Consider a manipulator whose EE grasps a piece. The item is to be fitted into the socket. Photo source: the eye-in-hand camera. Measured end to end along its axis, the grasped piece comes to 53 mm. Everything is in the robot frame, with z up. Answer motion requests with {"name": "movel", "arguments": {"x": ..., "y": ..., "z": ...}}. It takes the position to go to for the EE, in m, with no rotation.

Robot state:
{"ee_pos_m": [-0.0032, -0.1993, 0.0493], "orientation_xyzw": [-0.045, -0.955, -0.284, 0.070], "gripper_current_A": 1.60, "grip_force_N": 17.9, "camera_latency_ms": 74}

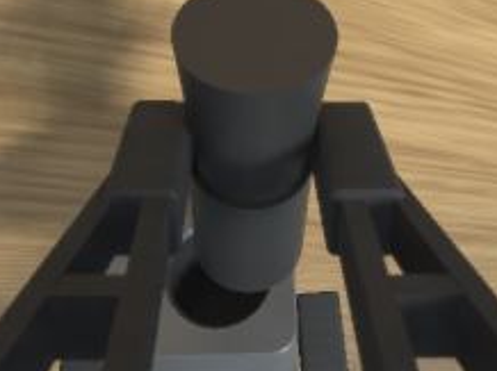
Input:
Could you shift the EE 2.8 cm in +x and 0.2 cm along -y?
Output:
{"name": "movel", "arguments": {"x": 0.0248, "y": -0.2013, "z": 0.0493}}
